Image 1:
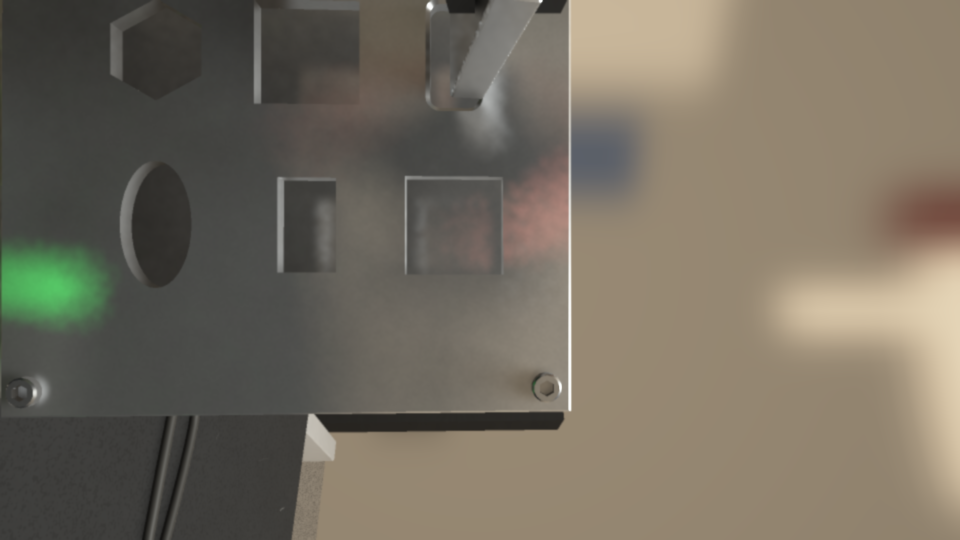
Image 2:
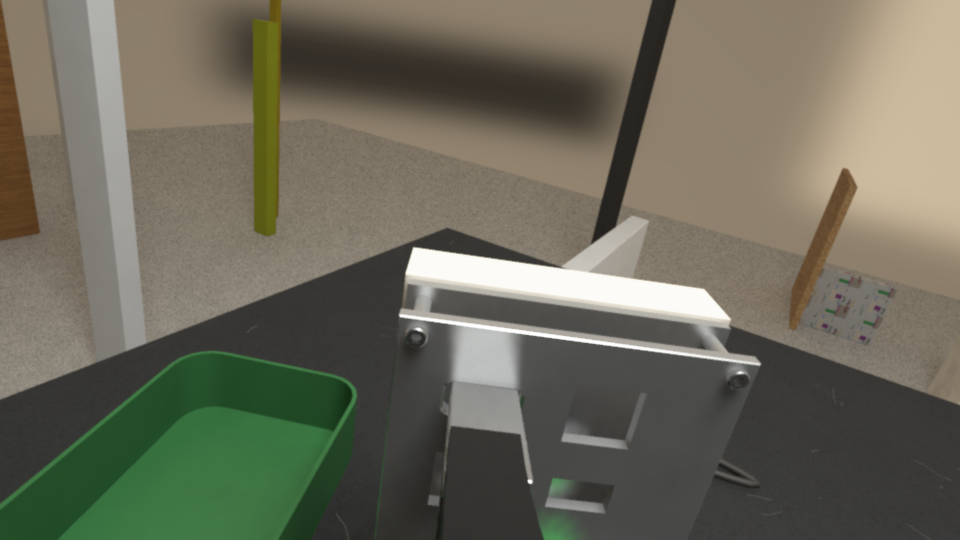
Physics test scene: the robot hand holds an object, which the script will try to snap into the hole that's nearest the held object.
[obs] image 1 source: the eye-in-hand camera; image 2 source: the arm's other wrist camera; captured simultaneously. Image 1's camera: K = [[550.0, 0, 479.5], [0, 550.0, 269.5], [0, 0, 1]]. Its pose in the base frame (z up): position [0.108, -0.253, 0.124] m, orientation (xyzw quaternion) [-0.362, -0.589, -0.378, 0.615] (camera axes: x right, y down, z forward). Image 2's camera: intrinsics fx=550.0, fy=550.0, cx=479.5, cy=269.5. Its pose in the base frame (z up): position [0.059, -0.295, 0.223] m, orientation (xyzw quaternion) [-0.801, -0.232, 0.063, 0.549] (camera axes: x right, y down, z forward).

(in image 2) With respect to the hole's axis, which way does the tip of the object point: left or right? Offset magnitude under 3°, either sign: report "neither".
neither
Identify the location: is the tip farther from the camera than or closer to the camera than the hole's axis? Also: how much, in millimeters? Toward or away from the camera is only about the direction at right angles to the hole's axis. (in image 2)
2.6 mm closer
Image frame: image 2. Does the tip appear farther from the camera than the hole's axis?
No
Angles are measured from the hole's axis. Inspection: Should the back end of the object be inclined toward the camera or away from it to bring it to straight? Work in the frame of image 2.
The back end should be inclined 8° away from the camera.
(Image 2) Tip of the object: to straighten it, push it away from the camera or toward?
Toward
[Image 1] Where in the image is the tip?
[466, 53]
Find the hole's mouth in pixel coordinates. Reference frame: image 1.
[454, 54]
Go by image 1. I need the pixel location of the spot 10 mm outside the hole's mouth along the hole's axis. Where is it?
[454, 34]
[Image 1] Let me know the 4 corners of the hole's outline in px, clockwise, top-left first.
[429, 1], [478, 2], [478, 107], [429, 106]
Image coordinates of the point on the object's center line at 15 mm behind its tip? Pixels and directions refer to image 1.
[479, 21]
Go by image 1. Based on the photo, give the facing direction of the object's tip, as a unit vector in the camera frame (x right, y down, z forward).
[-0.19, 0.01, 0.98]
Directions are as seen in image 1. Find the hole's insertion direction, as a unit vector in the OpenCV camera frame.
[-0.04, 0.00, 1.00]
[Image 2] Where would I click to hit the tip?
[483, 396]
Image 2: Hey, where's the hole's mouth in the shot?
[481, 402]
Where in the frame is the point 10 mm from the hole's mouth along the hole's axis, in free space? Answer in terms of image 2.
[482, 424]
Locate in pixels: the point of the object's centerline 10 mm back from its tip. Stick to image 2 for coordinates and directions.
[484, 414]
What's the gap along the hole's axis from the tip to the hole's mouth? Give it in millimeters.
0.7 mm
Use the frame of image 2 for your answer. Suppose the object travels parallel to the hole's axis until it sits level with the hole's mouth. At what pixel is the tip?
[483, 395]
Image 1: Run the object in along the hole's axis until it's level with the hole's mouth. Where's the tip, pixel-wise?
[466, 55]
